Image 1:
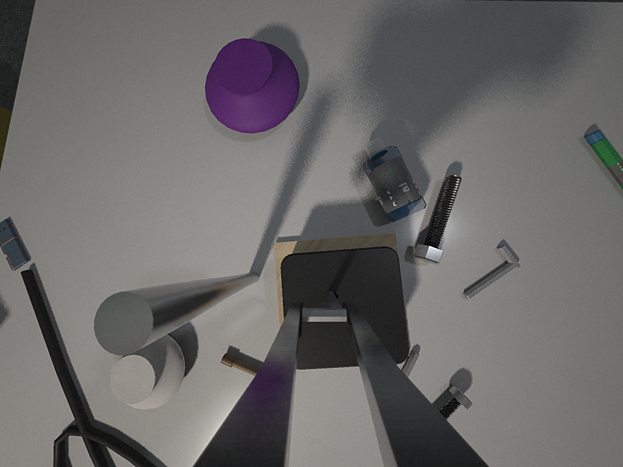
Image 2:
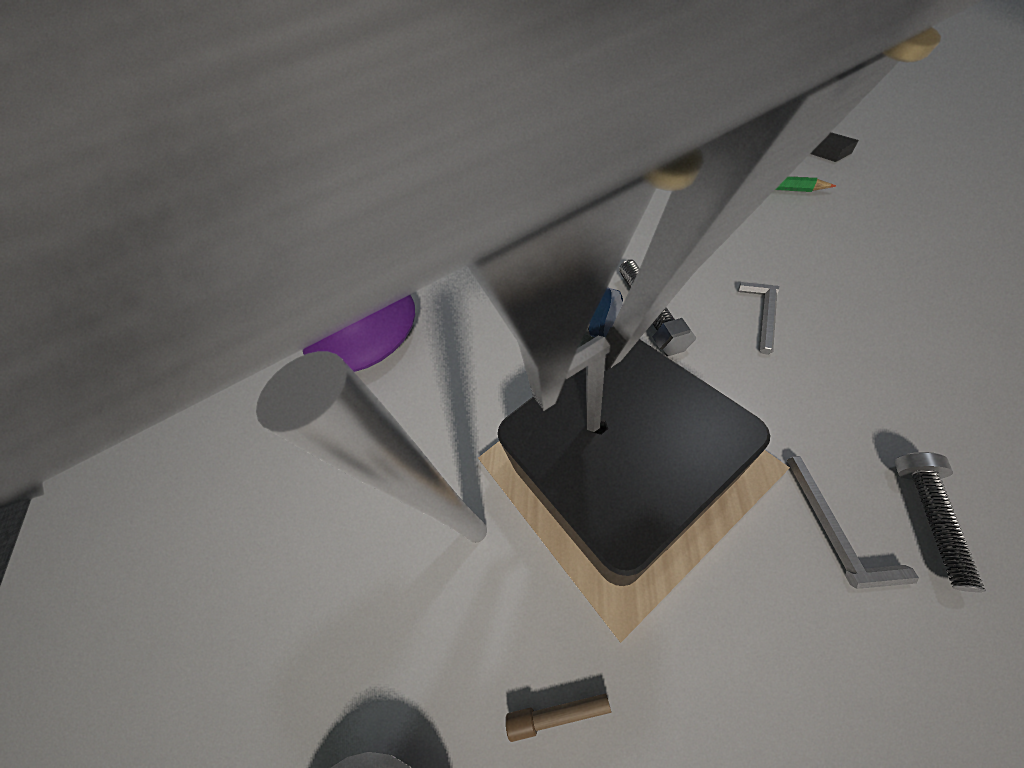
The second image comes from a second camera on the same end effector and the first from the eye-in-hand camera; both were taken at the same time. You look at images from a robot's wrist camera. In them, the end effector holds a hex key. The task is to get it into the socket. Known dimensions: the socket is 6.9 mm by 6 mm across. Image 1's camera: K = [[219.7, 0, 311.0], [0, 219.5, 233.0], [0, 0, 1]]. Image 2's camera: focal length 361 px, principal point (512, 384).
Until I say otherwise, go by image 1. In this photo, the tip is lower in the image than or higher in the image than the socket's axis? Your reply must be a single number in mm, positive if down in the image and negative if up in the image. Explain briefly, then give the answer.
Tip at (330, 295), socket at (333, 296)
Gap along the axis ≈ 1.1 mm
Pushed straight in, it lands at (330, 294)
Its miss has a component of 1.8 px up in the image
Scale that way ≈ 1.46 px/mm
Offset = 1.8 / 1.46 = 1.2 mm
=> -1.2
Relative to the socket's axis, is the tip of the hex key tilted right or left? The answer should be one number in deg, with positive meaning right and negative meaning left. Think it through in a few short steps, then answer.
Tip at (330, 295)
50 mm back along its center line: (339, 315)
If it were straight, that would be at (333, 315)
The difference has a component of 5.7 px right
At about 2.15 px/mm, that's 5.7 / 2.15 = 2.7 mm
Its rear end leans asin(2.7 / 50) = 3° that way, so its tip points left
=> -3
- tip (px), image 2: (592, 426)
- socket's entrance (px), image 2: (598, 426)
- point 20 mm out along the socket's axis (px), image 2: (598, 402)
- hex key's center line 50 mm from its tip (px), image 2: (596, 346)
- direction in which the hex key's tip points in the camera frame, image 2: [0.16, 0.58, 0.80]
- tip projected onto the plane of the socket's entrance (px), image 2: (592, 427)
